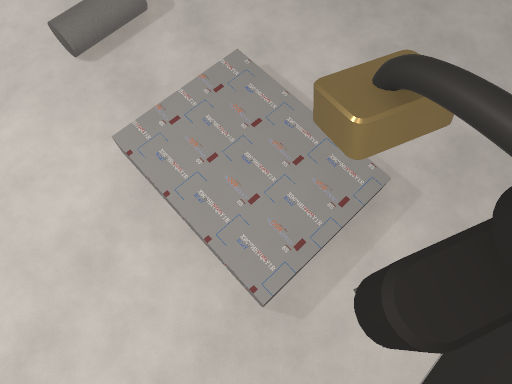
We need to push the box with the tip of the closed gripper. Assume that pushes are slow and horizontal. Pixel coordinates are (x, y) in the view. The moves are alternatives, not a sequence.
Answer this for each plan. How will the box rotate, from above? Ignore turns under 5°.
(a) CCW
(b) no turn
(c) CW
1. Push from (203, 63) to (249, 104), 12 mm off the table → c
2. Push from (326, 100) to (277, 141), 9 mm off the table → b
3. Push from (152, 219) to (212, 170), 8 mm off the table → c
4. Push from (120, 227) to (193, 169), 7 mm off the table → c
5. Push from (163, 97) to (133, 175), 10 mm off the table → a
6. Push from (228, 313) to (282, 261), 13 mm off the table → a
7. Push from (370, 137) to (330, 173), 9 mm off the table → c
